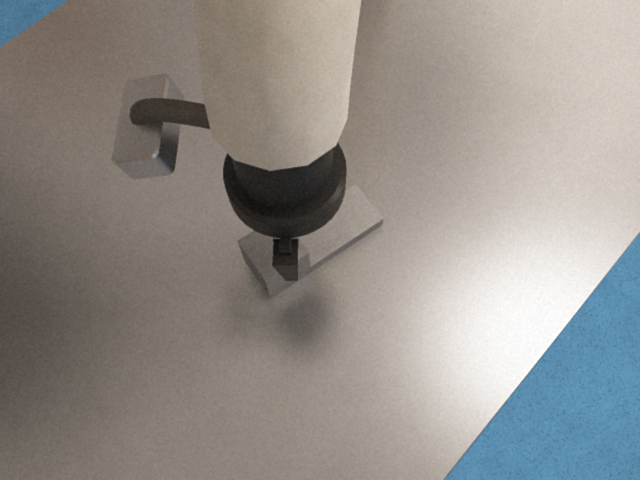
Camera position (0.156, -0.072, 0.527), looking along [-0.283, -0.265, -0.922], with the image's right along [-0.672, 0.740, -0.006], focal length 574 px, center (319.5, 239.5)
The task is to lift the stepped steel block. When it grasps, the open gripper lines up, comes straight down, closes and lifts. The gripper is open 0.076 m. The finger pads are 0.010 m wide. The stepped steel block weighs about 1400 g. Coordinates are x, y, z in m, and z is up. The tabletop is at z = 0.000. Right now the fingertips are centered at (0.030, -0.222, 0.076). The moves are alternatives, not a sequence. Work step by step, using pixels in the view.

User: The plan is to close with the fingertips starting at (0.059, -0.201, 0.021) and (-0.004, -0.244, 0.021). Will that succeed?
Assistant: Open fingertips: (290, 294) and (302, 220)
Their height above the table: 0.021 m
Way in: clear.
The fingers overlap it by 0.032 m from their tips.
They meet a corner or a slope.
That's too steep for friction to hold.
Answer: No.

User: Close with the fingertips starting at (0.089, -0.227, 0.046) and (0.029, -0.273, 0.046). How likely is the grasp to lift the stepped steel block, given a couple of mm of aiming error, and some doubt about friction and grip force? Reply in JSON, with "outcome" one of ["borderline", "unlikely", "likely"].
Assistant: Open fingertips: (243, 291) and (255, 213)
Their height above the table: 0.046 m
Way in: clear.
The fingers overlap it by 0.008 m from their tips.
They meet a corner or a slope.
That's too steep for friction to hold.
Answer: {"outcome": "unlikely"}
